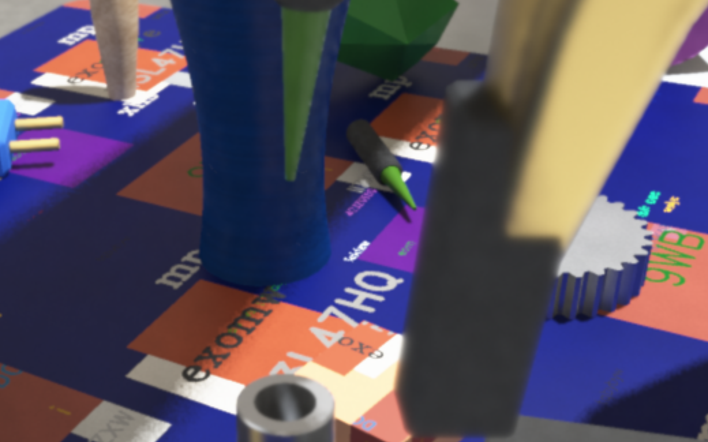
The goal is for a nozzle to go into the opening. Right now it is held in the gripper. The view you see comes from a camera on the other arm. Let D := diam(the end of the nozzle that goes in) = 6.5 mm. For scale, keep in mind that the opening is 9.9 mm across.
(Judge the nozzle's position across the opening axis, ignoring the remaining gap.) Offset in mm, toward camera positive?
-2.8 mm
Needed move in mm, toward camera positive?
2.8 mm
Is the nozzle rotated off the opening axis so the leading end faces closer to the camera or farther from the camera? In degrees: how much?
Closer, 4.5 degrees
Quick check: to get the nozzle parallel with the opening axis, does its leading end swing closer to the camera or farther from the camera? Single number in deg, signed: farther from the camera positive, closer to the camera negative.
4.5
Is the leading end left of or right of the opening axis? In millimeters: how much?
Right, 0.8 mm
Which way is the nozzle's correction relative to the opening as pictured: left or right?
Left
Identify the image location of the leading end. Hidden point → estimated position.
[290, 179]
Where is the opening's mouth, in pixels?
[285, 401]
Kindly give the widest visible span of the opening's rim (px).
63 px
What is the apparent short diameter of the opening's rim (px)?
38 px
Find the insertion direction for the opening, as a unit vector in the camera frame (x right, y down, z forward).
[0.08, 0.82, 0.56]
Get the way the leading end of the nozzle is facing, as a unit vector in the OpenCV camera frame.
[-0.02, 0.86, 0.51]
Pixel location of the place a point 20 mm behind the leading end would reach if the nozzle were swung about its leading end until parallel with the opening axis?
[289, 42]
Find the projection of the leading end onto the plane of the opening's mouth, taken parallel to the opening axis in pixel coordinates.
[290, 391]
